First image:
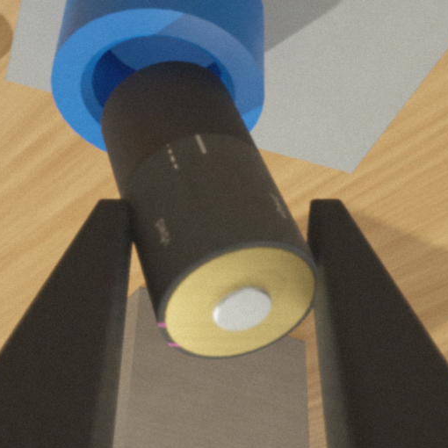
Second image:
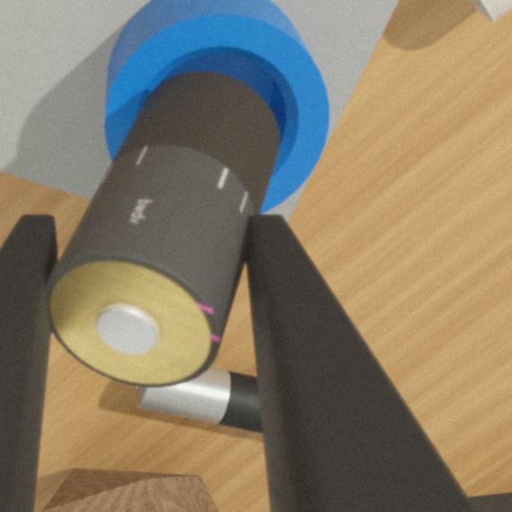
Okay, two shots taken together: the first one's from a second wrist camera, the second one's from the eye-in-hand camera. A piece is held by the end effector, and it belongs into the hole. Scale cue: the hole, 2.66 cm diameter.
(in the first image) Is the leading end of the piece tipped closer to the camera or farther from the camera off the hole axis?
Farther
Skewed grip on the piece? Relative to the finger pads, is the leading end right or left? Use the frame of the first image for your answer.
Left
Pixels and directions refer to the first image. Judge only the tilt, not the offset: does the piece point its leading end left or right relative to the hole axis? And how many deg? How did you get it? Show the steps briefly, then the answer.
Leading end at (167, 118)
50 mm back along its center line: (241, 305)
If it were straight, that would be at (147, 347)
The difference has a component of 87.4 px right
At about 6.45 px/mm, that's 87.4 / 6.45 = 13.6 mm
Its back end leans asin(13.6 / 50) = 16° that way, so its leading end points left
So: 16 deg left
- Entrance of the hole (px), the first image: (158, 95)
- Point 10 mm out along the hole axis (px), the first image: (154, 132)
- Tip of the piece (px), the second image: (208, 134)
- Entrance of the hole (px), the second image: (217, 126)
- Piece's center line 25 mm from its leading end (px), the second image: (173, 218)
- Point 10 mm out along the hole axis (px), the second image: (222, 148)
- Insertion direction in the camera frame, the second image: [-0.03, -0.52, 0.86]
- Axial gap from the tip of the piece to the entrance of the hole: 5.5 mm
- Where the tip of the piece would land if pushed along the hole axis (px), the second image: (206, 122)
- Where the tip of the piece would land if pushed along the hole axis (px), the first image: (168, 98)
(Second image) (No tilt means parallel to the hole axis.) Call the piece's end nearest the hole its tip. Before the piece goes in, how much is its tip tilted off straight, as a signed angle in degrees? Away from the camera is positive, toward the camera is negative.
-6°
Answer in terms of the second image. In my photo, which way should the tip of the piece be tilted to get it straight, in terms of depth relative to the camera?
Away from the camera
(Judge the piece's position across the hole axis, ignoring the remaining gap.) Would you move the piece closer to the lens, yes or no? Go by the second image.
No
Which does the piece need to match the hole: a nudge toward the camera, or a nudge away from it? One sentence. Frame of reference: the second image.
It needs a nudge away from the camera.
